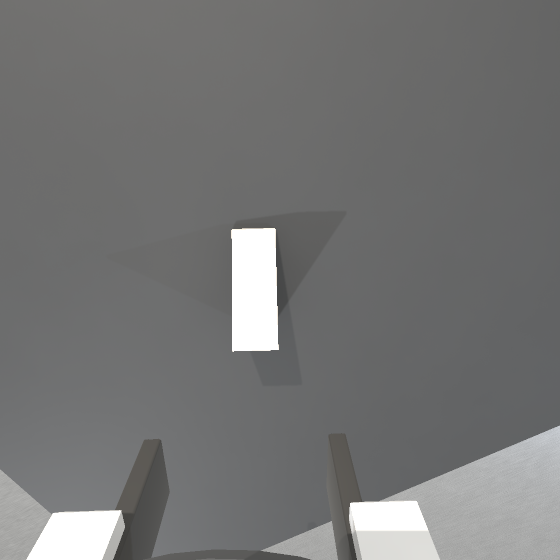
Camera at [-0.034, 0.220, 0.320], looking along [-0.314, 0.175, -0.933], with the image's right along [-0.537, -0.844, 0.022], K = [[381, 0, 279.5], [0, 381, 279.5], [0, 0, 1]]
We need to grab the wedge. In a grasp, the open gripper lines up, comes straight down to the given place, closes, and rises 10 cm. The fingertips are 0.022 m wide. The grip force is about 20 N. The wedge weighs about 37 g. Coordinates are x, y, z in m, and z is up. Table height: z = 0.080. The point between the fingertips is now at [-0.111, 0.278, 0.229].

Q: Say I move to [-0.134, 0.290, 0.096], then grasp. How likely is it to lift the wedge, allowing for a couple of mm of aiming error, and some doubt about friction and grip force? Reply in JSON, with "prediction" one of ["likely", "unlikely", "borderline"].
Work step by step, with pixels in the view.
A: Open fingertips: [225, 331] and [301, 329]
Their height above the table: 0.016 m
Way in: clear.
The fingers overlap it by 0.026 m from their tips.
Width at the pads: 0.027 m
Once gripped, the pads press on it head-on.
Weight: about 37 g
Center of mass: [255, 297], 0.020 m horizontally from the middle of where it's gripped
The pads can hold that.
Answer: {"prediction": "likely"}

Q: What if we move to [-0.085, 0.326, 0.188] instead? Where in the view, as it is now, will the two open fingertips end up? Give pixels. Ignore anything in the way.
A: [59, 393] and [181, 389]

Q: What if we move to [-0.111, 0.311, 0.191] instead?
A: [126, 424] and [246, 421]

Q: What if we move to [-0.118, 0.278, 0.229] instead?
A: [181, 479] and [338, 474]

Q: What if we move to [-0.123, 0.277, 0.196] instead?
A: [206, 416] and [331, 413]

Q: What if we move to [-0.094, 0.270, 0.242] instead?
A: [137, 451] and [327, 445]

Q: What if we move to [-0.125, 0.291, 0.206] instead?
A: [177, 454] and [307, 450]

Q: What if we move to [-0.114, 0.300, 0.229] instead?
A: [117, 498] and [271, 493]

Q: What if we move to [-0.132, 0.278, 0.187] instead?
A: [222, 416] and [337, 412]
